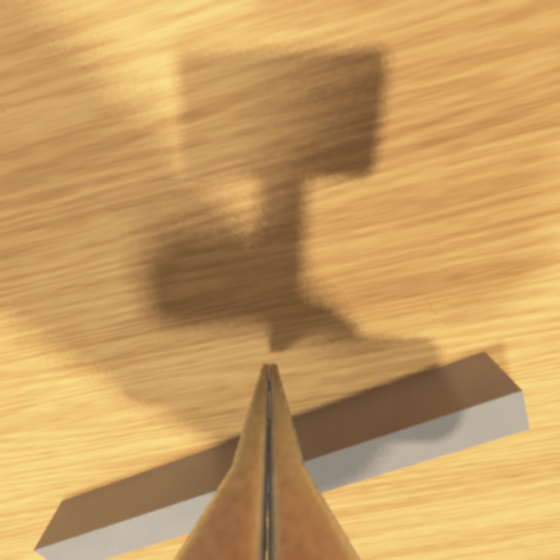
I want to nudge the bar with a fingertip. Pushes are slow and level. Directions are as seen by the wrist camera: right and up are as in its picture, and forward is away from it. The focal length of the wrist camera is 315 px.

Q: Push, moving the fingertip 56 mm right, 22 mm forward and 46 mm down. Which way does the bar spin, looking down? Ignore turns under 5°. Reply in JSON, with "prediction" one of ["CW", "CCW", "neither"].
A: {"prediction": "CW"}

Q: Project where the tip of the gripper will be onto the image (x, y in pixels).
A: (403, 462)

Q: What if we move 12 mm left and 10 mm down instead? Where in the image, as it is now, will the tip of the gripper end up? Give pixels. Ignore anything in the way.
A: (235, 399)
